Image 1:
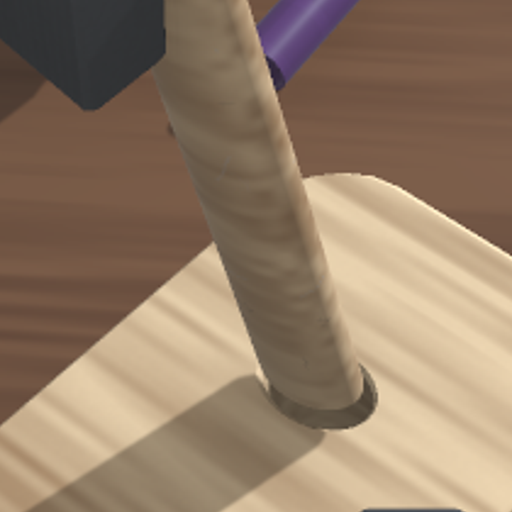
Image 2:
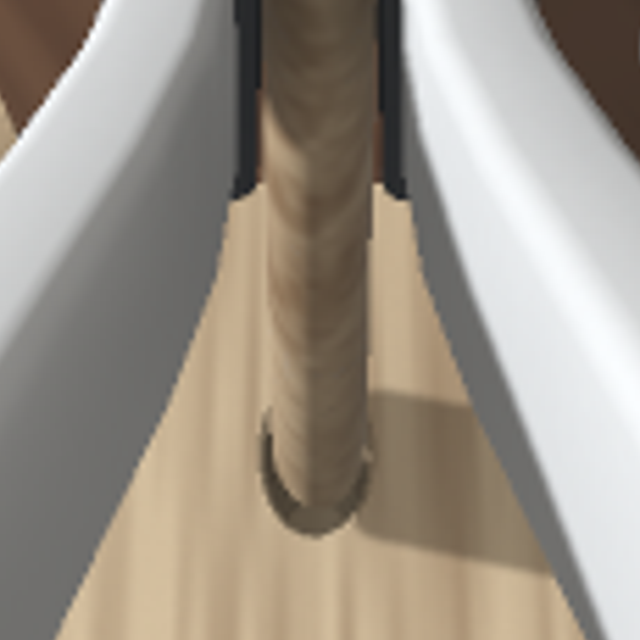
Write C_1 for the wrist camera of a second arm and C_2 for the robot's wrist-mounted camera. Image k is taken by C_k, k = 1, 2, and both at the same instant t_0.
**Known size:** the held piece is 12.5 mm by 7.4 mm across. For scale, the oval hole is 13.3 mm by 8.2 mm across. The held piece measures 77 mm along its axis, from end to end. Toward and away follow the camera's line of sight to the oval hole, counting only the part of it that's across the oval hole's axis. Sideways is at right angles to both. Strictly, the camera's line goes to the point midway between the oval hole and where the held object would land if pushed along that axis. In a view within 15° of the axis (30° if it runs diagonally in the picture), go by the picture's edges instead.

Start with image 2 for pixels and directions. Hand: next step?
It's lined up and straight, so guide it straight in.
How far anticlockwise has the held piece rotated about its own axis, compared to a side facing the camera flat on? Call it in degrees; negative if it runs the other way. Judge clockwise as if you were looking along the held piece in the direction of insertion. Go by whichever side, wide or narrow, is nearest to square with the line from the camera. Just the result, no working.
0
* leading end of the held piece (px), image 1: [310, 370]
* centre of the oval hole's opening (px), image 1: [316, 384]
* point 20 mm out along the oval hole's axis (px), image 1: [274, 260]
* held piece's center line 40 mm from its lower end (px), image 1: [217, 94]
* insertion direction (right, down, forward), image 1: [0.02, 0.62, 0.78]
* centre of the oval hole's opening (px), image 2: [316, 451]
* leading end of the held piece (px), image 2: [319, 431]
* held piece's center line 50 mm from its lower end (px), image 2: [319, 26]
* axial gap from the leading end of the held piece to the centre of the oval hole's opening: 2.7 mm
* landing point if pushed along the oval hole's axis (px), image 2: [318, 450]
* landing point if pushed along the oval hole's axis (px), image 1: [316, 386]
